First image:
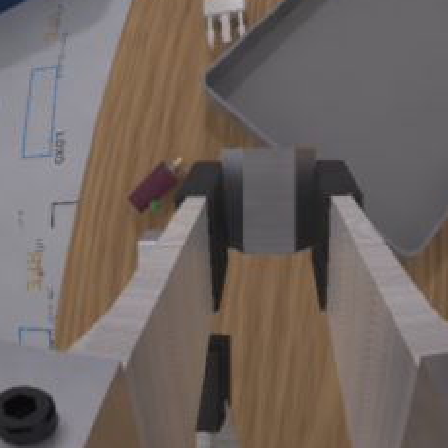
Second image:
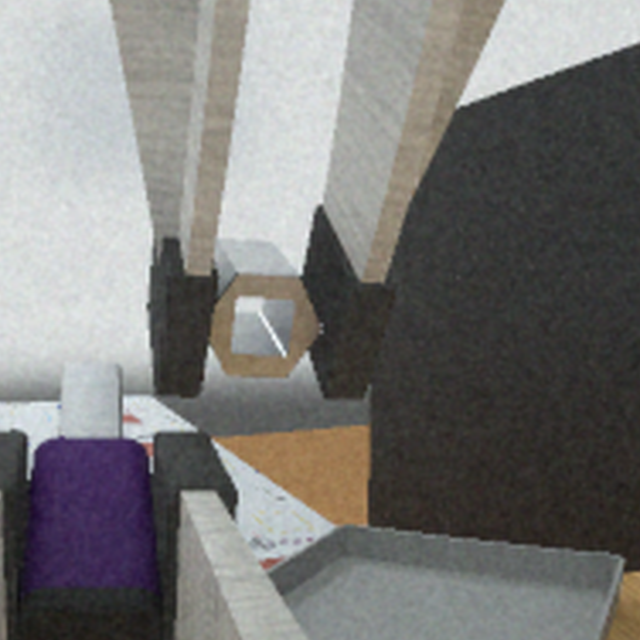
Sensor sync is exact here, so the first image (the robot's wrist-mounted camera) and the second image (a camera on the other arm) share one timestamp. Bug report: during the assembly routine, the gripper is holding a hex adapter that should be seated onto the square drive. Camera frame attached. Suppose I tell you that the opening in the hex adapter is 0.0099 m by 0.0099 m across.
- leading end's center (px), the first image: (269, 246)
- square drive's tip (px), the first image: (159, 235)
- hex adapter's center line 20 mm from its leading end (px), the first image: (268, 158)
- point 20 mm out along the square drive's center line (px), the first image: (154, 158)
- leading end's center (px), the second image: (262, 327)
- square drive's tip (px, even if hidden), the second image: (90, 384)
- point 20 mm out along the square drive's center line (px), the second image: (91, 322)
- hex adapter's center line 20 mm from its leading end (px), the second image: (241, 289)
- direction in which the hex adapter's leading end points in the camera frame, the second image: [0.03, 0.35, -0.94]
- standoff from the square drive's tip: 0.0017 m
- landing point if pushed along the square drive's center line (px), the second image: (264, 332)
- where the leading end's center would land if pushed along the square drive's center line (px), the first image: (269, 253)

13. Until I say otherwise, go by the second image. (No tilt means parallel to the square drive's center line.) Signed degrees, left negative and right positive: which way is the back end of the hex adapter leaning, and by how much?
-2°

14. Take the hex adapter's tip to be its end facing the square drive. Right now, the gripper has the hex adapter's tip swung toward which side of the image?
Right

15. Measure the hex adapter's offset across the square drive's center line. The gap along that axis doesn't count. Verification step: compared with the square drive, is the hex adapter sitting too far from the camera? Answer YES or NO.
NO

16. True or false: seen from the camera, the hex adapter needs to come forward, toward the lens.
False

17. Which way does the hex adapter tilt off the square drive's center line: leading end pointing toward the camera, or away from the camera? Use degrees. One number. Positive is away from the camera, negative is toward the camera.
-10

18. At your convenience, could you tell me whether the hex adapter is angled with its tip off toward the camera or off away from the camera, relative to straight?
Toward
